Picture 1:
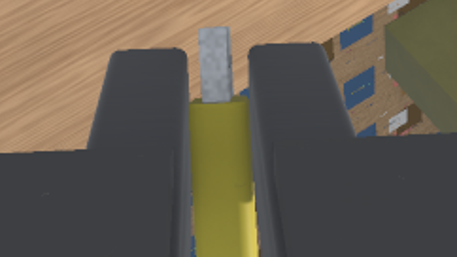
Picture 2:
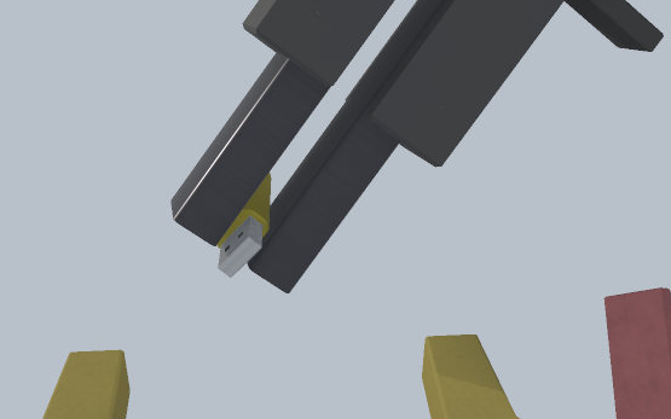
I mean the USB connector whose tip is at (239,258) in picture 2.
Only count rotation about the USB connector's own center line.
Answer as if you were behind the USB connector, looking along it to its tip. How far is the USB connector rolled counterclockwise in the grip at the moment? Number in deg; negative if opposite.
5
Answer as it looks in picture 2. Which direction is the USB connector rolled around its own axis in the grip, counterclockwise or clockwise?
Clockwise
